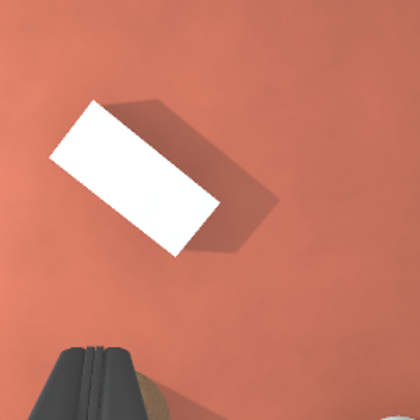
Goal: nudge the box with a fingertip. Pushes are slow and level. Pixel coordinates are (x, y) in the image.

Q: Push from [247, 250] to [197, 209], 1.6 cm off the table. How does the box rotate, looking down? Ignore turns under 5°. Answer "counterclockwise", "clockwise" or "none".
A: none
